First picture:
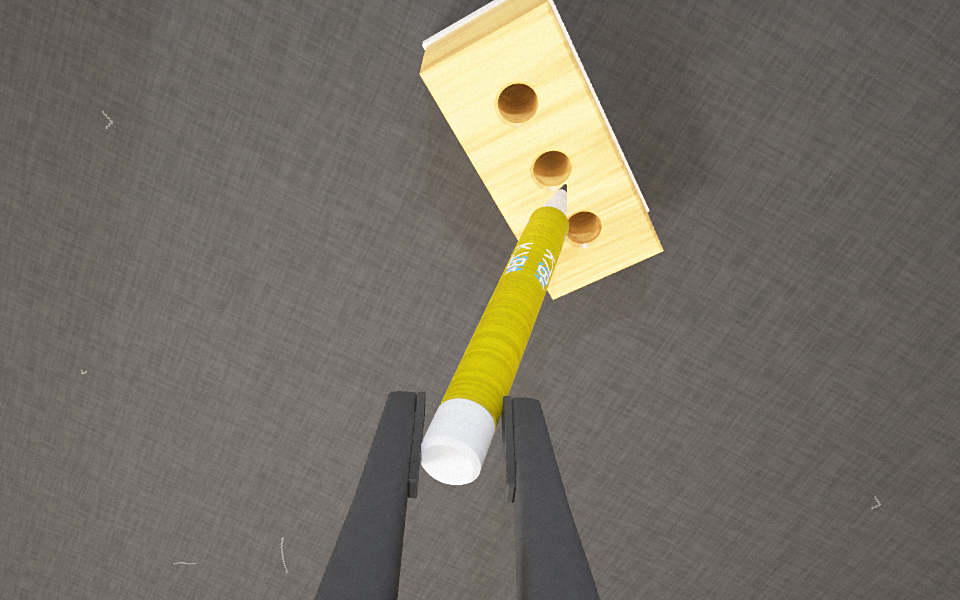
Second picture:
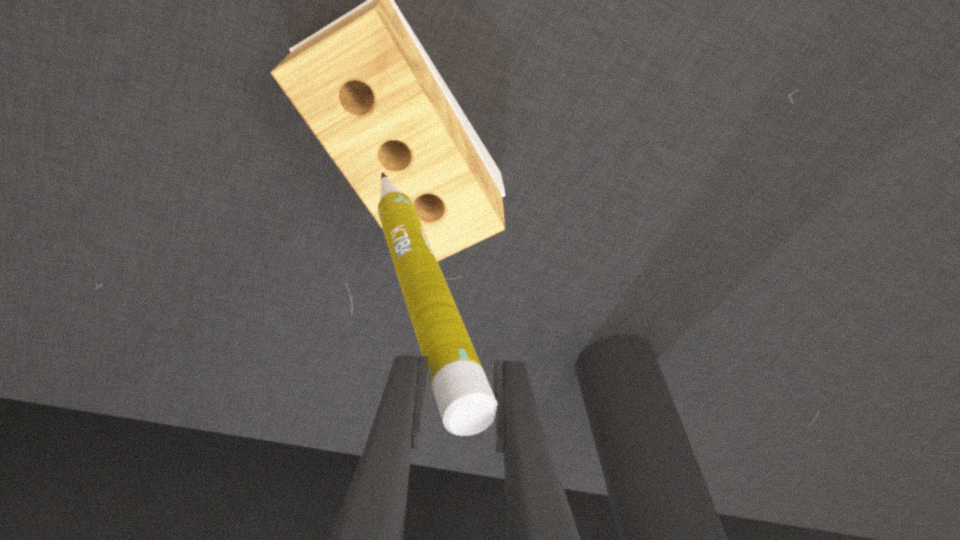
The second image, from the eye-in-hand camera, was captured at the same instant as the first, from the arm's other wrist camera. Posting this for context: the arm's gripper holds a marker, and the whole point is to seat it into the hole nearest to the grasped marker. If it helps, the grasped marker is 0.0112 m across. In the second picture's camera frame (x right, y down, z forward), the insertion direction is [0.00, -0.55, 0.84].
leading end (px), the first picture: (565, 185)
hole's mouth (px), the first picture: (552, 170)
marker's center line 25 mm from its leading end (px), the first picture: (549, 222)
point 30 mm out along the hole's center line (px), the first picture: (561, 213)
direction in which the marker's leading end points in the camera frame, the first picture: [0.27, -0.53, 0.81]
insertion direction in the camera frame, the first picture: [0.00, -0.56, 0.83]
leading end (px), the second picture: (382, 173)
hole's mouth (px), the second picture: (394, 157)
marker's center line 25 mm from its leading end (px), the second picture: (394, 205)
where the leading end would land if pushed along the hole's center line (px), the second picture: (386, 158)
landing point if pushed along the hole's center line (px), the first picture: (561, 168)

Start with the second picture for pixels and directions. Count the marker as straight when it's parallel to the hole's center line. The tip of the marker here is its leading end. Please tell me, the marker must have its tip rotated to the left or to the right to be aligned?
To the right.

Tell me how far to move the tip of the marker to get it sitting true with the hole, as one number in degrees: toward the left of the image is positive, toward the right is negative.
-15°

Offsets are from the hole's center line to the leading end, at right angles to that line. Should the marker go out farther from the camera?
No

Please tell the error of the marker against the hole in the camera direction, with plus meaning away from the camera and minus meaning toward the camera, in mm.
+1.5 mm
